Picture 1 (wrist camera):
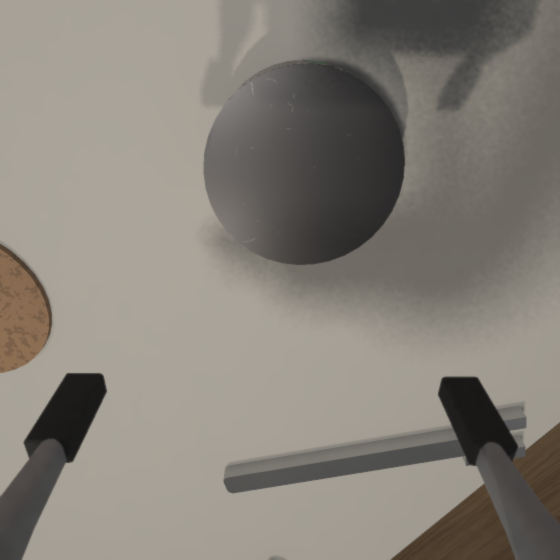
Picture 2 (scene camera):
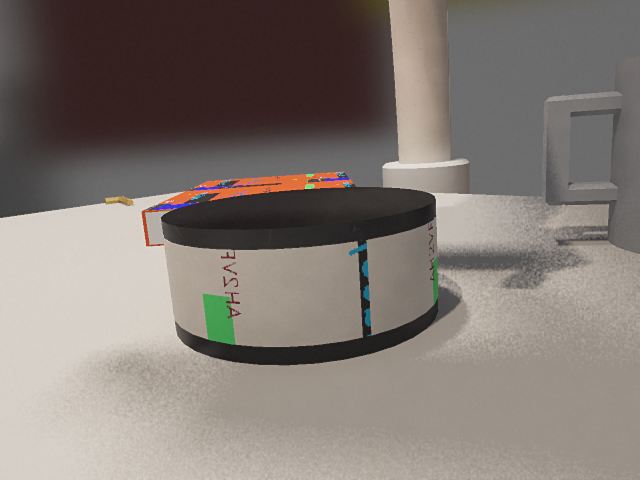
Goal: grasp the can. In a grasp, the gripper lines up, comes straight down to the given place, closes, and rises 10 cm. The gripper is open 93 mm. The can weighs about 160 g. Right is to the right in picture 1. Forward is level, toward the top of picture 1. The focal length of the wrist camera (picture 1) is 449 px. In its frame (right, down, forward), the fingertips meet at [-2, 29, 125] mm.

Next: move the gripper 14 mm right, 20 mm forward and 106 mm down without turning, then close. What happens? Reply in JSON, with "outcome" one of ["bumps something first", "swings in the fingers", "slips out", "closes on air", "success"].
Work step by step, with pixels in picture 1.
Open fingertips: [204, 195] and [403, 198]
Their height above the table: 20 mm
Way in: clear.
The fingers overlap it by 15 mm from their tips.
Width at the pads: 80 mm
Once gripped, the pads press on it about 15° from head-on.
Weight: about 160 g
Center of mass: [302, 164], 14 mm horizontally from the middle of where it's gripped
The pads can hold that.
Answer: {"outcome": "success"}
